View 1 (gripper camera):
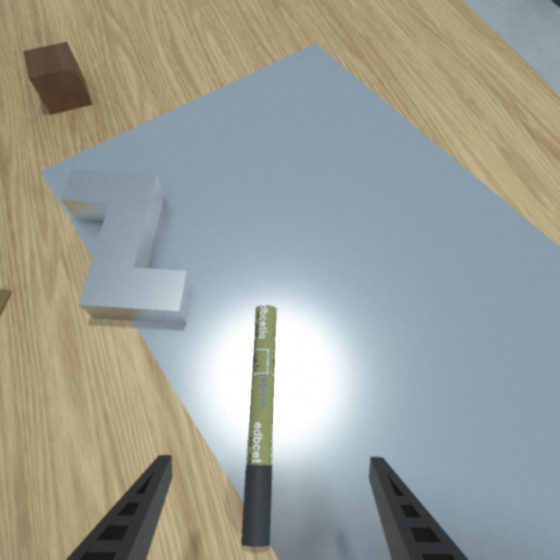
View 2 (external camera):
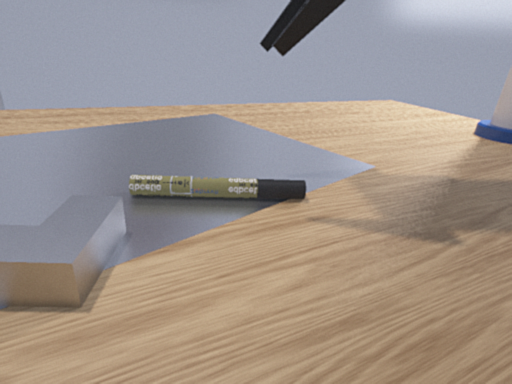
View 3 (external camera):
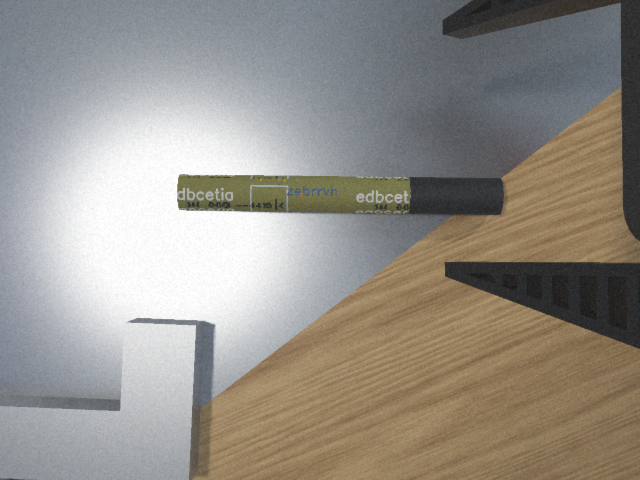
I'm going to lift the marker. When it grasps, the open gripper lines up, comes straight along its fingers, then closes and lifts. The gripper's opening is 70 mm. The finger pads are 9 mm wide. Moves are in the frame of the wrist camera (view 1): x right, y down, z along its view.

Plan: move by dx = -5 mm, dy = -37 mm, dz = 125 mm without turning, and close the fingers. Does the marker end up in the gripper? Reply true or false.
false

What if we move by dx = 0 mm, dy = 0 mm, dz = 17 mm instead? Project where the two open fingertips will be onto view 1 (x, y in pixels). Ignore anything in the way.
[183, 445] and [359, 447]

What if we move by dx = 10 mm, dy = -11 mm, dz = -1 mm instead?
[199, 437] and [398, 439]
